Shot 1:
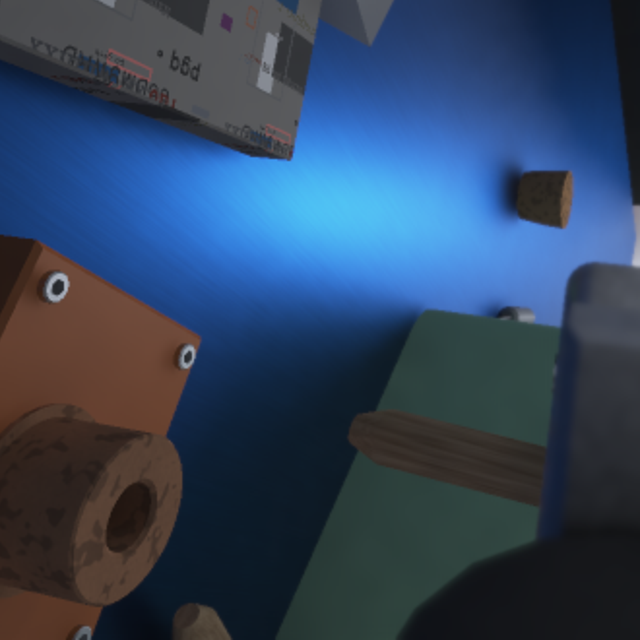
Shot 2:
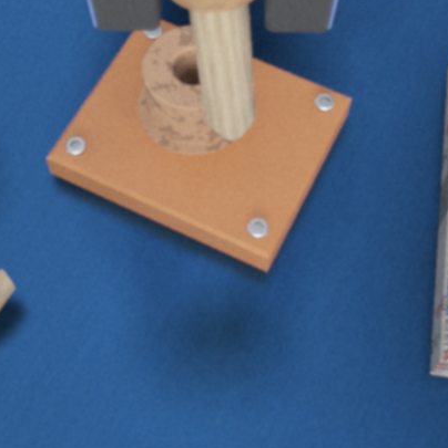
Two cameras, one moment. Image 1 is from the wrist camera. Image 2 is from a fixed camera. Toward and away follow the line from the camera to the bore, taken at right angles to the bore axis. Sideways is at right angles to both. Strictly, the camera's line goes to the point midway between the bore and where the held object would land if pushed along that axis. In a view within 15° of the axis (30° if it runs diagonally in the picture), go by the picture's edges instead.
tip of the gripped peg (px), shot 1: [355, 428]
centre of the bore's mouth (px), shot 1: [132, 517]
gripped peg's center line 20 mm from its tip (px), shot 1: [458, 455]
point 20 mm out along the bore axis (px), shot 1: [250, 542]
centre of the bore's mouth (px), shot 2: [193, 65]
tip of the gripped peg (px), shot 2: [232, 128]
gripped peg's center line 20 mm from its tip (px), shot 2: [226, 73]
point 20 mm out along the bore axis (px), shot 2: [191, 13]
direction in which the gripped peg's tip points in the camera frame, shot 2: [0.04, 0.49, 0.87]
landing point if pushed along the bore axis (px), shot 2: [230, 178]
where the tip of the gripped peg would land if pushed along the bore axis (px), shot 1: [248, 409]

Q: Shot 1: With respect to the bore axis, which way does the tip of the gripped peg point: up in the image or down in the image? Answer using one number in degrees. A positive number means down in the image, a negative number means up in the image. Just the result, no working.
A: -4

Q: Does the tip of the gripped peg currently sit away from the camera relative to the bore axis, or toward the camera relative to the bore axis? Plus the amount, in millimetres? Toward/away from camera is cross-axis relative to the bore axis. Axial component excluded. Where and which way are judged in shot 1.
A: 25.1 mm away
